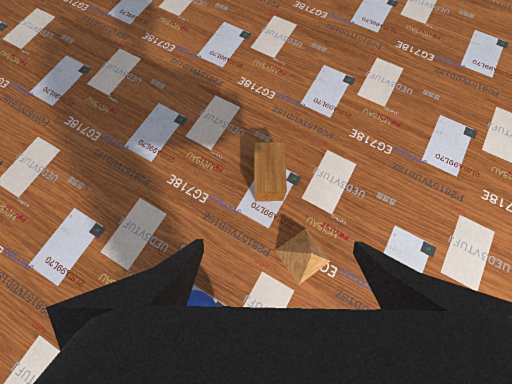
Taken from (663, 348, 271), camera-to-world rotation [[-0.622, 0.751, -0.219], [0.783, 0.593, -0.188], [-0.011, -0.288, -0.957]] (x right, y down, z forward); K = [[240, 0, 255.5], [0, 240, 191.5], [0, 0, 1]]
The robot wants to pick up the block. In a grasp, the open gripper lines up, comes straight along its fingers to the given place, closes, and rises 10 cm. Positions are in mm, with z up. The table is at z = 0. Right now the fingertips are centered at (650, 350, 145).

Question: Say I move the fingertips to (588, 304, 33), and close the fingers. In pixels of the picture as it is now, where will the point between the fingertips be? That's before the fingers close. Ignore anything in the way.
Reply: (269, 178)

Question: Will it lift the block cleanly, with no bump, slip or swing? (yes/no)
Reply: yes

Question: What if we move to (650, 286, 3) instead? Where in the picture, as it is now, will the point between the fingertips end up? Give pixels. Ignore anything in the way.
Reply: (223, 218)

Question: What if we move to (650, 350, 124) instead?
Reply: (275, 248)

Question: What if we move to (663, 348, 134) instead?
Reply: (259, 263)
